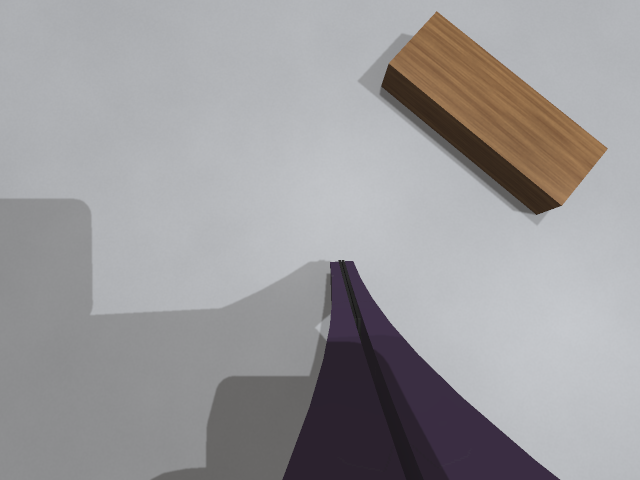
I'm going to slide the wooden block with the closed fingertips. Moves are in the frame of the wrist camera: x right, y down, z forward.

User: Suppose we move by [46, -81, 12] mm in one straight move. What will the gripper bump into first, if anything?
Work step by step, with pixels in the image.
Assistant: Path of the gripper's tip: [341, 282] to [480, 31]
Height above the table: 6 mm to 6 mm
After 54 mm, a finger hits the wooden block at [436, 109].
Answer: The wooden block
